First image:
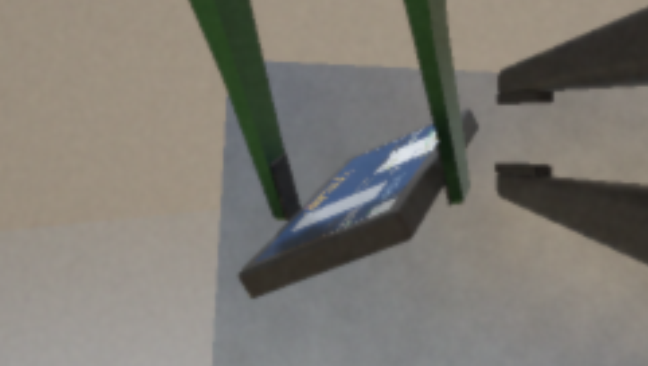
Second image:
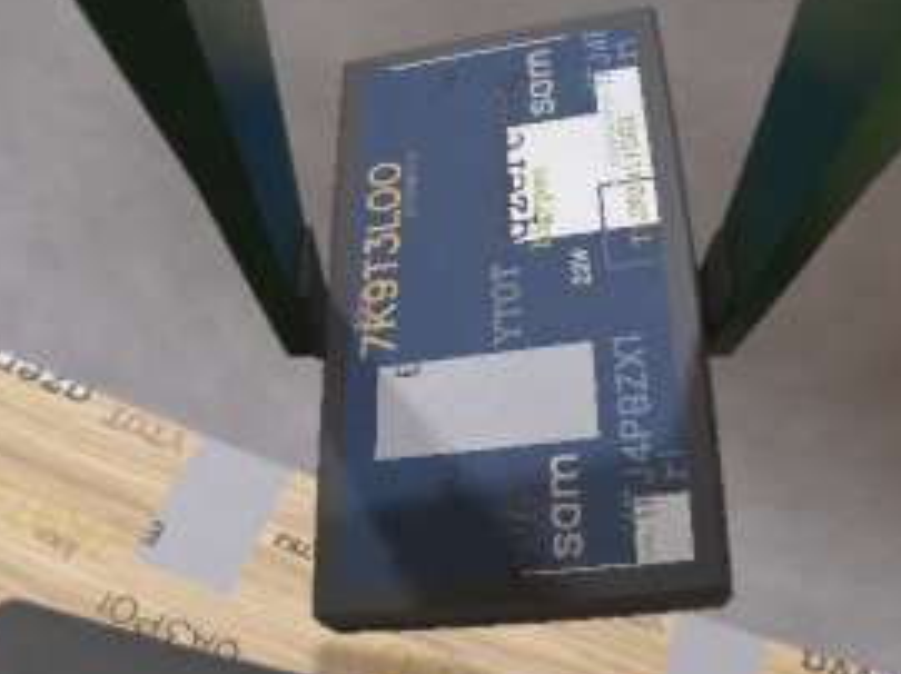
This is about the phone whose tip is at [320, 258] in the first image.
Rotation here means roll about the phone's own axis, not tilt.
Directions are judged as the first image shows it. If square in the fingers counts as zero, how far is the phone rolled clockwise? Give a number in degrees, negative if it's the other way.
-16

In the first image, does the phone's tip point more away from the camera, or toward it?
toward

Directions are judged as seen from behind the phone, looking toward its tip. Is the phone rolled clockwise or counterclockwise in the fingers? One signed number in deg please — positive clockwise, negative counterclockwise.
16
